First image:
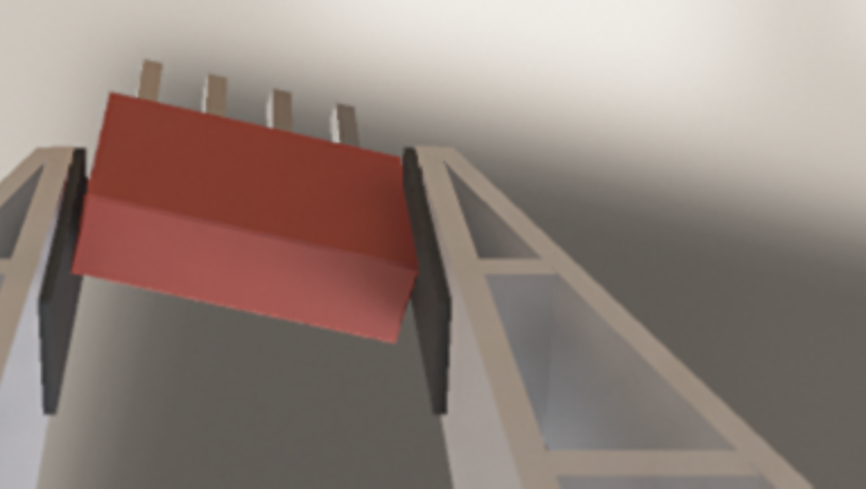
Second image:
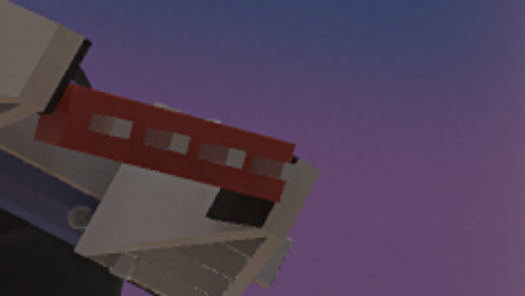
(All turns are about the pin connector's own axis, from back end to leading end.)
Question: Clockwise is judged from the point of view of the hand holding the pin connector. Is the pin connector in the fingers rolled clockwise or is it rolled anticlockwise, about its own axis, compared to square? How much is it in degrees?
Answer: 14° clockwise

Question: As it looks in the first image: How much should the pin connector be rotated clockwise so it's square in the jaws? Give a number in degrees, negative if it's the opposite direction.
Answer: -14

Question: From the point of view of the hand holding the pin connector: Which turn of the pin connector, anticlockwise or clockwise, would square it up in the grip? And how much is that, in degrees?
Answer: 14° anticlockwise

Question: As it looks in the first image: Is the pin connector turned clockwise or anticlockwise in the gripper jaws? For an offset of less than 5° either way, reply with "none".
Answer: Clockwise
